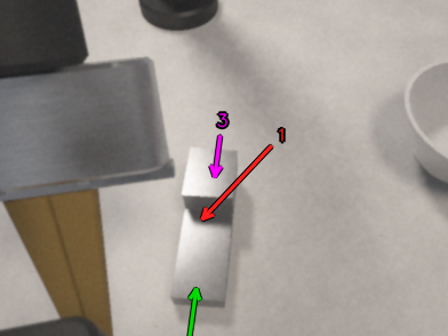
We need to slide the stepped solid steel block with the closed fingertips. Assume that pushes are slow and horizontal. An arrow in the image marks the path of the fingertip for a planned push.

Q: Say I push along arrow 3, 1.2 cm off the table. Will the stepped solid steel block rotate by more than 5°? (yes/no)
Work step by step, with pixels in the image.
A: The push goes from [220, 136] to [214, 176].
In the image, it goes mostly down.
The center of mass is at [209, 214].
The push's line passes through the center of mass.
Pushing down, through the center of mass, slides it with almost no turn.
Answer: no
